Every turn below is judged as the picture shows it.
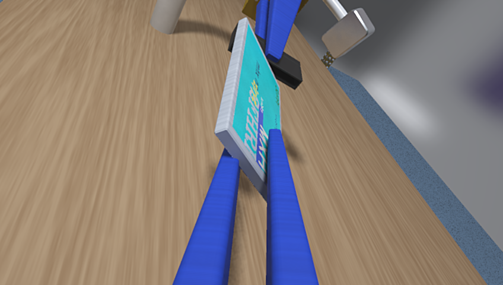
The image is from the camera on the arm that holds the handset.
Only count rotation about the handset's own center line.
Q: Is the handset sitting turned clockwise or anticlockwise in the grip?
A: Anticlockwise
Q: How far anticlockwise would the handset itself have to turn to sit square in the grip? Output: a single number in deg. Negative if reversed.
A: -28
